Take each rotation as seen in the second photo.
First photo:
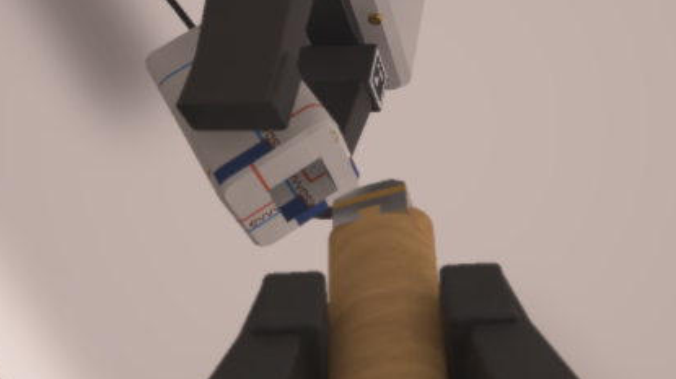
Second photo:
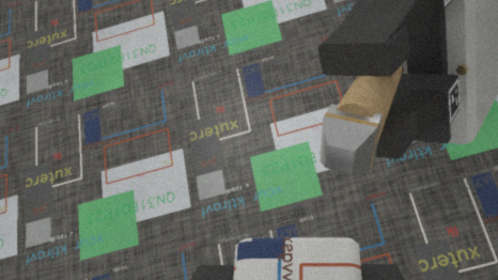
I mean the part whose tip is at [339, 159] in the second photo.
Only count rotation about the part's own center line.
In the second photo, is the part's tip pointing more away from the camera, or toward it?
toward
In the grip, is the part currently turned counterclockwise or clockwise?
clockwise
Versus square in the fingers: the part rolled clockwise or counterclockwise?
clockwise
